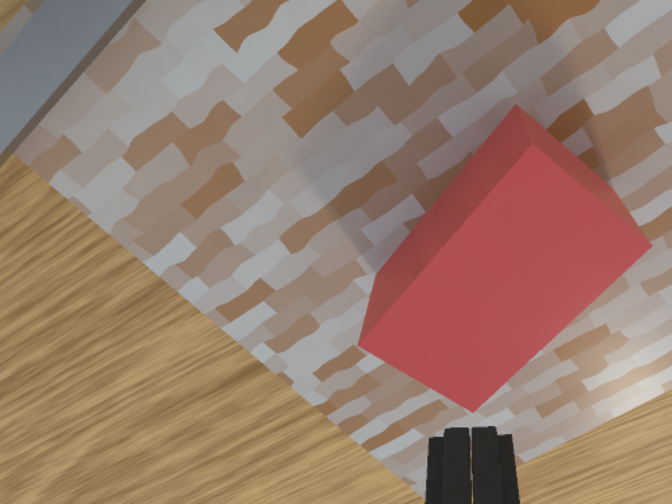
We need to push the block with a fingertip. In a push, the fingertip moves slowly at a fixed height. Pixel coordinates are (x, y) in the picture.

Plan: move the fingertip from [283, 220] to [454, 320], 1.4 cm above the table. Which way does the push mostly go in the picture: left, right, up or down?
right

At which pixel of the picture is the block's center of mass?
[494, 262]

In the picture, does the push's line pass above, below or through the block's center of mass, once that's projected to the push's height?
Below it

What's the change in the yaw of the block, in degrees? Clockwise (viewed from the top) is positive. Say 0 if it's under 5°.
-44
